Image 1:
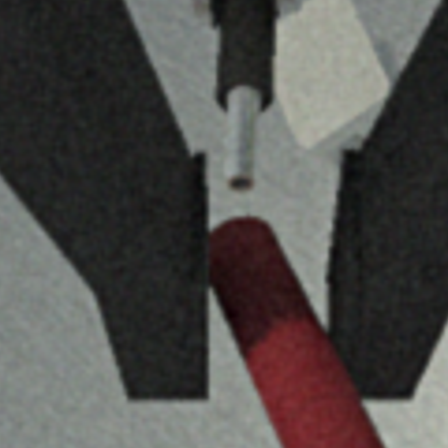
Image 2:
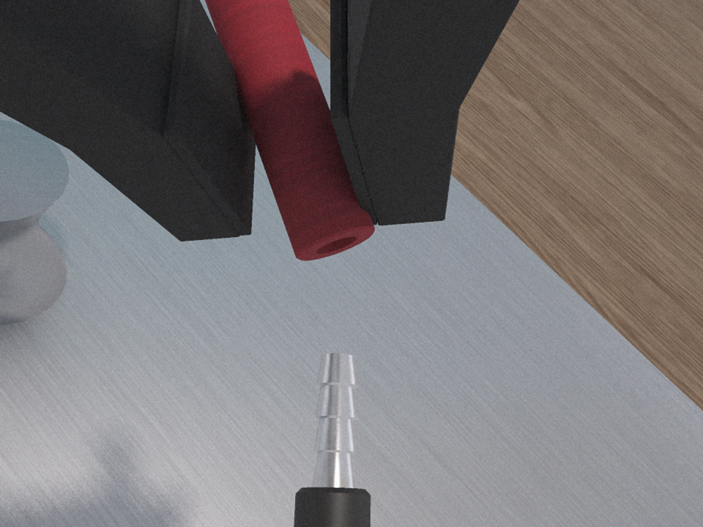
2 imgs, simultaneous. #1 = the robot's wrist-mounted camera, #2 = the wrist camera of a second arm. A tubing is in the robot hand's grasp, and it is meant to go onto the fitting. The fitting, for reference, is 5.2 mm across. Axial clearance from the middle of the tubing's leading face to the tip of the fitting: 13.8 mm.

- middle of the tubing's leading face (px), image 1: (236, 247)
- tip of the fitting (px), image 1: (240, 183)
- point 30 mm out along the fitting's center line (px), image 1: (232, 364)
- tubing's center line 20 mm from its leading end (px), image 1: (283, 346)
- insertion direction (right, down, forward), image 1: [0.07, -0.91, 0.40]
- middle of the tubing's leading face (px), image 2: (336, 245)
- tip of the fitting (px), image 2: (337, 356)
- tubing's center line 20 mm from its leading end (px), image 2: (286, 109)
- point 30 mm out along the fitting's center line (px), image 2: (343, 151)
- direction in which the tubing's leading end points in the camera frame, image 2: [0.34, 0.92, -0.18]
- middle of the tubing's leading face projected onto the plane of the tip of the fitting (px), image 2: (332, 350)
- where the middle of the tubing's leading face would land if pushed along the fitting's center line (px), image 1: (240, 167)
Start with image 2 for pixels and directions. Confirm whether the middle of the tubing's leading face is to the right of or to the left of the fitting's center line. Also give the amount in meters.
0.0006 m left
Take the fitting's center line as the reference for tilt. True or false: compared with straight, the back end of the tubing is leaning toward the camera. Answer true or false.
true
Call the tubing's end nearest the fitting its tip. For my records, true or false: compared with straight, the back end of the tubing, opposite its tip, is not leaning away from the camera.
True
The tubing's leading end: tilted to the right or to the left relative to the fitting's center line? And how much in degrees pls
21° right
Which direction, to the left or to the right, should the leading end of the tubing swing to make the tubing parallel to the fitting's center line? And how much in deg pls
21° left
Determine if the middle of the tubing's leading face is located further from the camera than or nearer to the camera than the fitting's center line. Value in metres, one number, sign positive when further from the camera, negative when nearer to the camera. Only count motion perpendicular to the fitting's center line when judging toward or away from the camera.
-0.0034
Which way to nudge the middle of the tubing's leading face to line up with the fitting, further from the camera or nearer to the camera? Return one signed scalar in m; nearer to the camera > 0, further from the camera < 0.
-0.0034
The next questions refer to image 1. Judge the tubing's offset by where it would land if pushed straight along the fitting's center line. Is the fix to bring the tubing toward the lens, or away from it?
Away from the lens, 3.5 mm.
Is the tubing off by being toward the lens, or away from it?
Toward the lens, 3.5 mm.
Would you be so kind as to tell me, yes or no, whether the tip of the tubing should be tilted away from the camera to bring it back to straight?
No
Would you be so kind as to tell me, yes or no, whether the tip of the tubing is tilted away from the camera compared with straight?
Yes
